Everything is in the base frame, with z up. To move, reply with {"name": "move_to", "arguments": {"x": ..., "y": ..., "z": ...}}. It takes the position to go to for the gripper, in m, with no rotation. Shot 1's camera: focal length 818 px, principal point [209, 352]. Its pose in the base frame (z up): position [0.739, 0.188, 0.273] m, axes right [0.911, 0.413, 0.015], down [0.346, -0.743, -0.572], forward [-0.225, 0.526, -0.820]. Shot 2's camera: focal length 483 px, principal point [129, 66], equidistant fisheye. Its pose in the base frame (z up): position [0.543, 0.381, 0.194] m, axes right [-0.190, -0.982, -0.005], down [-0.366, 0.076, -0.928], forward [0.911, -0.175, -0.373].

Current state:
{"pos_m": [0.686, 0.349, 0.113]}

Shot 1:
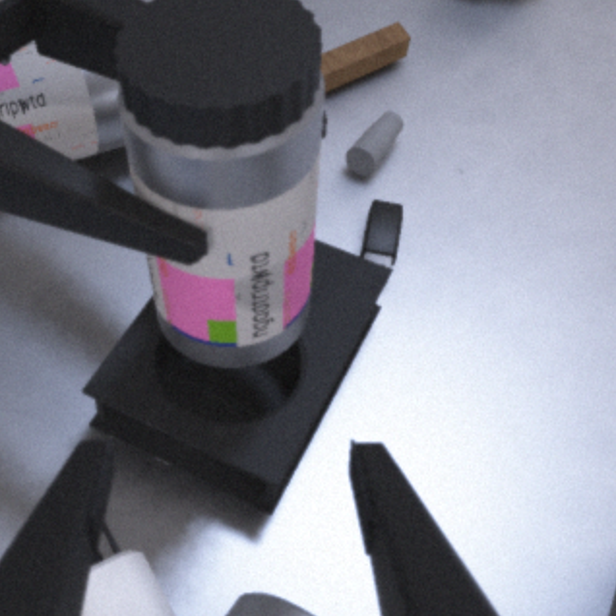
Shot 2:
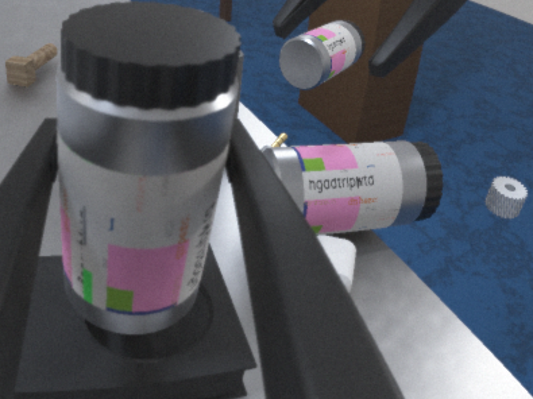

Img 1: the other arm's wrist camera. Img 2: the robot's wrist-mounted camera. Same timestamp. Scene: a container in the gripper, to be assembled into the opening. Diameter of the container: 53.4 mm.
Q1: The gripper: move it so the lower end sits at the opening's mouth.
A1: {"name": "move_to", "arguments": {"x": 0.688, "y": 0.342, "z": 0.093}}

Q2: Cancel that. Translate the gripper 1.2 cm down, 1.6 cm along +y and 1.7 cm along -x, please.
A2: {"name": "move_to", "arguments": {"x": 0.669, "y": 0.365, "z": 0.101}}
